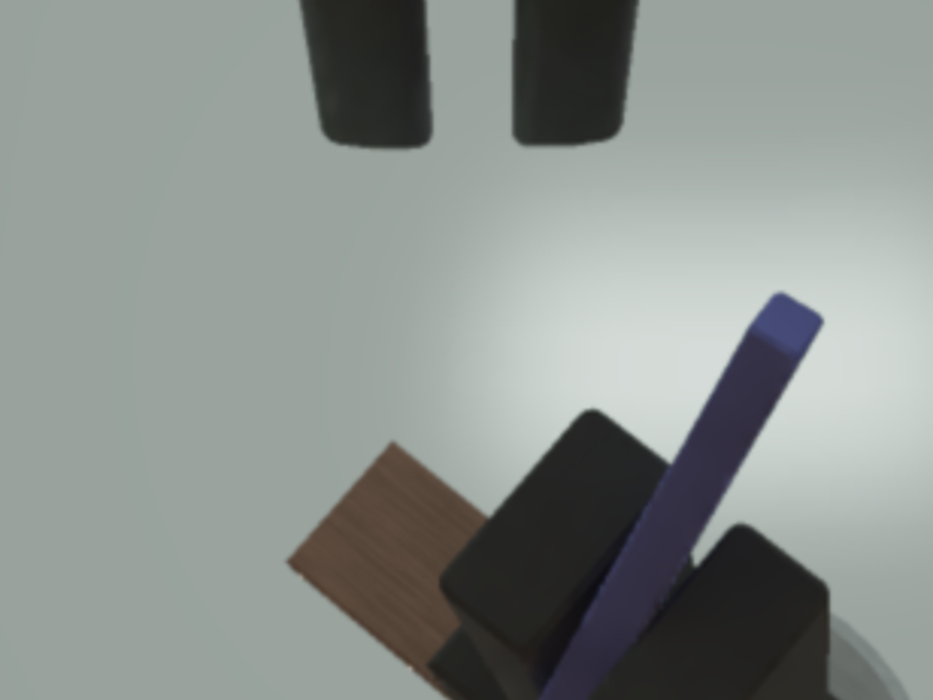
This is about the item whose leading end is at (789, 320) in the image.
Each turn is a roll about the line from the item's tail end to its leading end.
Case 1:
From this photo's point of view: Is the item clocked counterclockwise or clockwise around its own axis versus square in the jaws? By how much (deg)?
Counterclockwise, 12°
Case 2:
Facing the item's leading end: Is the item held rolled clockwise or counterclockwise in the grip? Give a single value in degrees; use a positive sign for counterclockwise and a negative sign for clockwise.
12
